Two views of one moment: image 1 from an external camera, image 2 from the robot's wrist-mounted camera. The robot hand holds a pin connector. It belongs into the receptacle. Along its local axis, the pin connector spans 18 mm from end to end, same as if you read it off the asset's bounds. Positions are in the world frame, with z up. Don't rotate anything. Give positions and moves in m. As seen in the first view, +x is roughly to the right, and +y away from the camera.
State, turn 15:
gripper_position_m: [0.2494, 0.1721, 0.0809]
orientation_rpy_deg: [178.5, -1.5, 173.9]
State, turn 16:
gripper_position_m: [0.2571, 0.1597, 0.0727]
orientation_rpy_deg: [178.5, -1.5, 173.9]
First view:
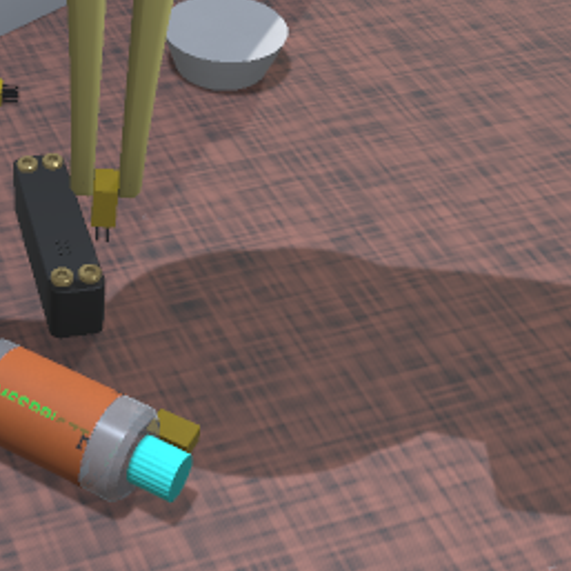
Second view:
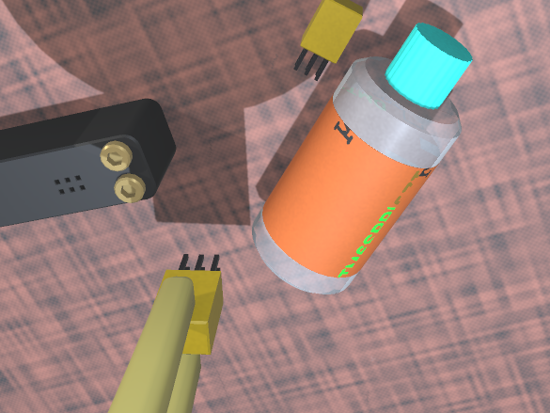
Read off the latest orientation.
[178.5, -1.5, 173.9]

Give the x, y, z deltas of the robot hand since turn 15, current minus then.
[0.0077, -0.0124, -0.0082]

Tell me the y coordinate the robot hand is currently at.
0.1597 m

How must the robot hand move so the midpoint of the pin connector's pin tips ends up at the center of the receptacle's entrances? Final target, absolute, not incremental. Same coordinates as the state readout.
[0.2504, 0.1995, 0.0328]
